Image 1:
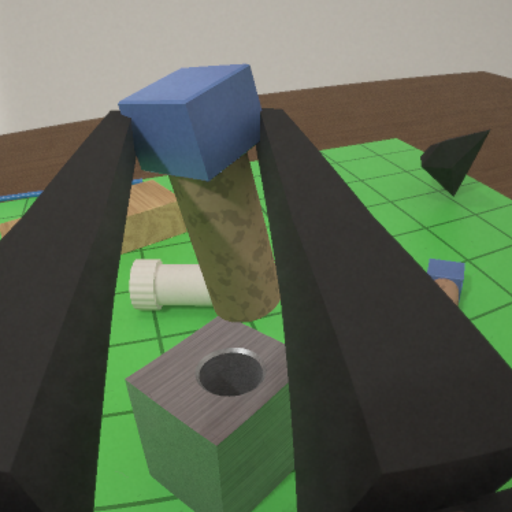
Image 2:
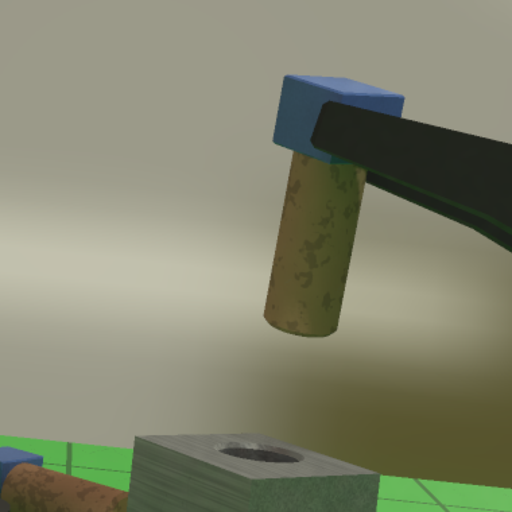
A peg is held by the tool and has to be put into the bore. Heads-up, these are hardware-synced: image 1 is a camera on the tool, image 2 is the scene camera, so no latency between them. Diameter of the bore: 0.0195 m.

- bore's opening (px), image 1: (230, 370)
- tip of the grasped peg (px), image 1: (248, 301)
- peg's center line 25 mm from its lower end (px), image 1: (225, 222)
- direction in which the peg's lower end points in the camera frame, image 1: [0.29, 0.86, 0.41]
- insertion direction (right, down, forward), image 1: [0.12, 0.93, 0.36]
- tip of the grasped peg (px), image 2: (299, 326)
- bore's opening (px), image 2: (258, 452)
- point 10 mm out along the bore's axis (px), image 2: (263, 410)
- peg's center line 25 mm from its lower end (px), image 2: (318, 226)
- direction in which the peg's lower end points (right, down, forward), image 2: [-0.16, 0.97, 0.19]
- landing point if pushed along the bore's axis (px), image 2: (285, 451)
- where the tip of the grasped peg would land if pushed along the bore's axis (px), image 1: (251, 382)

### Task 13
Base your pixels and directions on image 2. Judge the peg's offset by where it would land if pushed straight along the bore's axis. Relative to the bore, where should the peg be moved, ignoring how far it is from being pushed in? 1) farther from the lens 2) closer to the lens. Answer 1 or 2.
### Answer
2

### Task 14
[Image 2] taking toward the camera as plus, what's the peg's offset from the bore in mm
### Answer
-5.4 mm

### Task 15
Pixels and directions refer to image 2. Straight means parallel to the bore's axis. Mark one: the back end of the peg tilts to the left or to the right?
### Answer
right

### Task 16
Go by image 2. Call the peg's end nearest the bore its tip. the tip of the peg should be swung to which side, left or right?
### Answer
right

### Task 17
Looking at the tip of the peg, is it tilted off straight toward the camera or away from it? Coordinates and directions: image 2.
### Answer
Away

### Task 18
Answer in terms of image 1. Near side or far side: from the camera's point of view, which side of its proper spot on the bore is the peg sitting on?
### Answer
Near side

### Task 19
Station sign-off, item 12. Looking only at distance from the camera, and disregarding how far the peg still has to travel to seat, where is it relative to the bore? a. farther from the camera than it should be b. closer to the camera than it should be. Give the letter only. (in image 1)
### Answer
b

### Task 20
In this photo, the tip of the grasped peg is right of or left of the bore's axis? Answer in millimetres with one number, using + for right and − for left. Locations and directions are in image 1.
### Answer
5.9

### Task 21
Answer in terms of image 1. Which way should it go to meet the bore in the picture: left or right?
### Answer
Left
